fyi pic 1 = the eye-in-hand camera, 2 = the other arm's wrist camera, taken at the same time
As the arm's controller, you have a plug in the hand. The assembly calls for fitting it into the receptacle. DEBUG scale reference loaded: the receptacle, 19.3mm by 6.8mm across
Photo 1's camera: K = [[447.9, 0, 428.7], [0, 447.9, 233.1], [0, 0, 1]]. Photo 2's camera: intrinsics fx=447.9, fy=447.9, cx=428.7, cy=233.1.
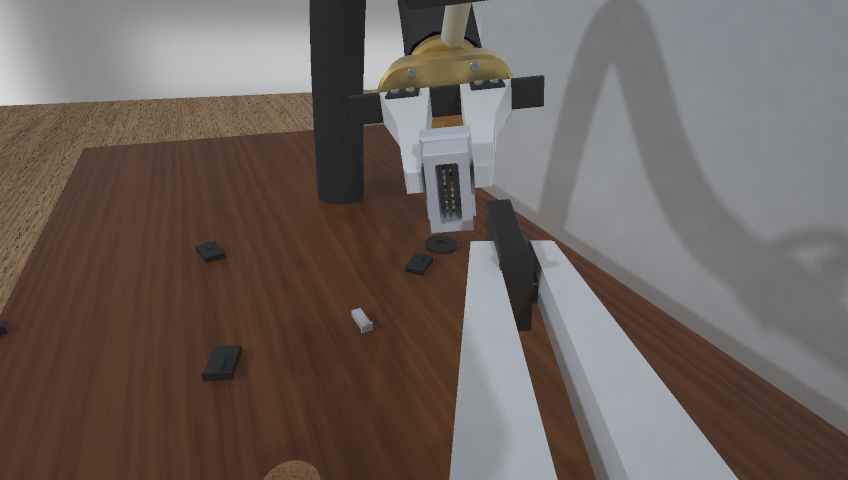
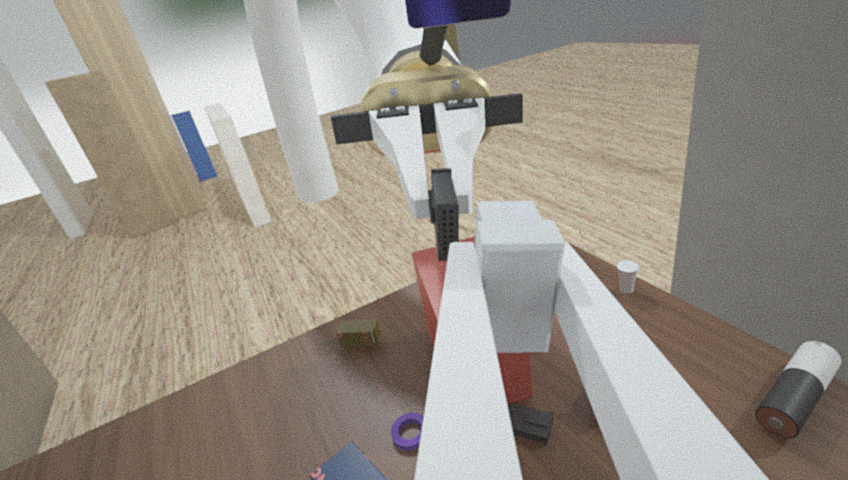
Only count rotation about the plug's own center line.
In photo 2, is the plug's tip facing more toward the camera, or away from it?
toward
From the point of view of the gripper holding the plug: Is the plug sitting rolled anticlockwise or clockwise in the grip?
anticlockwise
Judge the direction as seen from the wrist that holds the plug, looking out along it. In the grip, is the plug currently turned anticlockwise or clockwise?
anticlockwise
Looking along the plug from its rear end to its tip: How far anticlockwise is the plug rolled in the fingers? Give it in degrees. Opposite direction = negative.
+4
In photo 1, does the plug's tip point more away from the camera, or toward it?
away
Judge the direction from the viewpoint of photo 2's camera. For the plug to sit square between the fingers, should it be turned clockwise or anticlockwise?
anticlockwise
